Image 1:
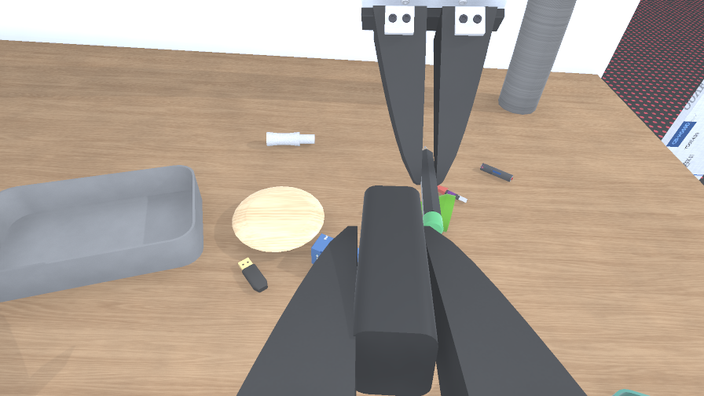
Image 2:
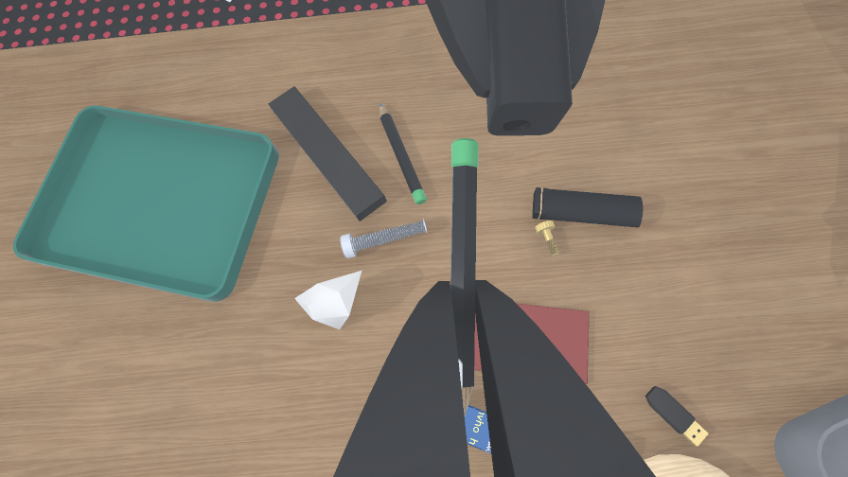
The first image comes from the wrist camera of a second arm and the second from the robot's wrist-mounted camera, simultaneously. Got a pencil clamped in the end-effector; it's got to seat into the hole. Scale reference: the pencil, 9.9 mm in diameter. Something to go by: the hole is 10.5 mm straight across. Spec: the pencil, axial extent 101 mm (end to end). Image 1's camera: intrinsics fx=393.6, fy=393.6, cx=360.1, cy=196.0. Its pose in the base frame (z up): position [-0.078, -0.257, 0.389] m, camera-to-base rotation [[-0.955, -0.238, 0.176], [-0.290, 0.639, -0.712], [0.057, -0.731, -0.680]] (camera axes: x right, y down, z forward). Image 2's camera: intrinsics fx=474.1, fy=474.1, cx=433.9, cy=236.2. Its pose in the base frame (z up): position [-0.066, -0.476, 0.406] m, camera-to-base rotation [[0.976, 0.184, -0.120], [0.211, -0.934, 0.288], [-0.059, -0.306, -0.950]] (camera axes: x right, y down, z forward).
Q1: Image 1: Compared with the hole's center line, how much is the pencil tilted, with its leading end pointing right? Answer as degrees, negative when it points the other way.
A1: -2
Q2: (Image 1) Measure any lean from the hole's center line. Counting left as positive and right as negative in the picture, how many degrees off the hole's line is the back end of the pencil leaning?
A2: -2°
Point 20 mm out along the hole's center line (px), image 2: [519, 180]
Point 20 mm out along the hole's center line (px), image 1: [395, 198]
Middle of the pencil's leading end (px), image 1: [433, 230]
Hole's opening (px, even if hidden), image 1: [396, 222]
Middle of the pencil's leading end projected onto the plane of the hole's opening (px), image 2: [464, 133]
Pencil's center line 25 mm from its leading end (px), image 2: [464, 209]
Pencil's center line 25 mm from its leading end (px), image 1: [430, 203]
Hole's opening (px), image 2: [516, 125]
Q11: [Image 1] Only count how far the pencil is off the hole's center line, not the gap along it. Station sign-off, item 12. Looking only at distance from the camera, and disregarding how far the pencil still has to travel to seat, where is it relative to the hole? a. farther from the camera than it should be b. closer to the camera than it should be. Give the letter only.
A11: a
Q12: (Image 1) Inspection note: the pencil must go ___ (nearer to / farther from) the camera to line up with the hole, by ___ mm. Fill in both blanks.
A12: Nearer to, 9 mm
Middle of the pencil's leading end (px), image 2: [465, 141]
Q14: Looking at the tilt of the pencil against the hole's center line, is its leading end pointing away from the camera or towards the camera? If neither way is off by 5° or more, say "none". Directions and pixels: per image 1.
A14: none
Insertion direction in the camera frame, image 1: [-0.06, 0.55, -0.84]
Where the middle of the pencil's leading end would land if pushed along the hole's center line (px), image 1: [433, 234]
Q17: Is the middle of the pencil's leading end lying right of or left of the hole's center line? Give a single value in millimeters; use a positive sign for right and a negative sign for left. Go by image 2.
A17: -19
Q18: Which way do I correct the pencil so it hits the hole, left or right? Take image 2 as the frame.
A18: right
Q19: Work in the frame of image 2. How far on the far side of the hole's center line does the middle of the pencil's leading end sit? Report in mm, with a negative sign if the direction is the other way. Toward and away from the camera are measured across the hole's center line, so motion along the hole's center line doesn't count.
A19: 4
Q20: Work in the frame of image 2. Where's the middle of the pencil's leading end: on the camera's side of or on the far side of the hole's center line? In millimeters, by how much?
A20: 4 mm to the far side
